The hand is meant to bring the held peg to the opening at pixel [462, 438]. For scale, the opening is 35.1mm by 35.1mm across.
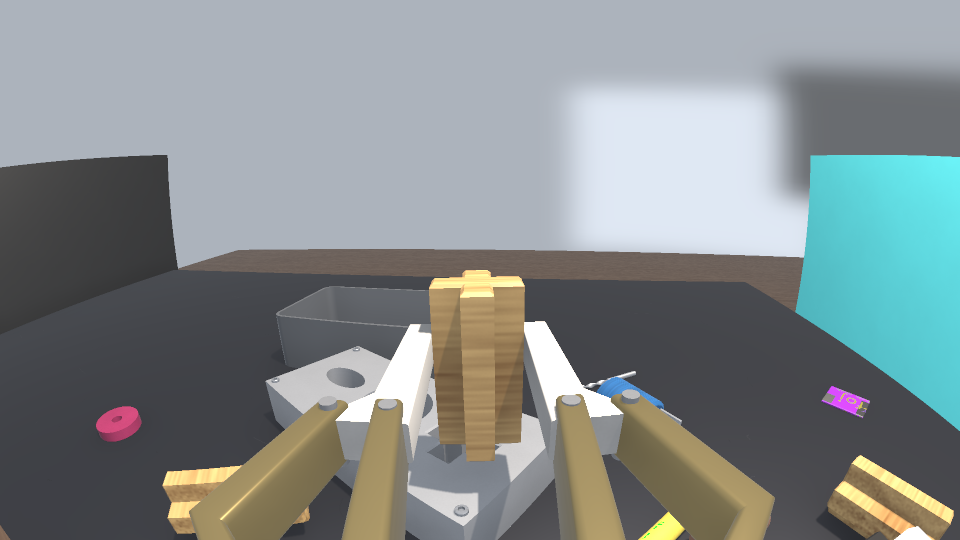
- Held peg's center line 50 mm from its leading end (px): [477, 327]
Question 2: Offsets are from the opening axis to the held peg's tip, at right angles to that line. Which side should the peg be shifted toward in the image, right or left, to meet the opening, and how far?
Left, 8.0 mm
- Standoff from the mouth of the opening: 17.9 mm
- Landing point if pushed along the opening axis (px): [481, 469]
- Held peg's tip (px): [480, 438]
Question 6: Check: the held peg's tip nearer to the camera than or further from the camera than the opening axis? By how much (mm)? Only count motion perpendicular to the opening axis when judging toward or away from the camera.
Nearer, 23.3 mm
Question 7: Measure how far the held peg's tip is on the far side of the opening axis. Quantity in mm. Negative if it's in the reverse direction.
-23.3
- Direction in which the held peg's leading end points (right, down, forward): [0.02, 0.97, 0.23]
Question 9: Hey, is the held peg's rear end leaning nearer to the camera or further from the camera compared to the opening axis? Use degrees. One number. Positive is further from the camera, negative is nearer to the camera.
0.0
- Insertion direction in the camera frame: [0.02, 0.97, 0.23]
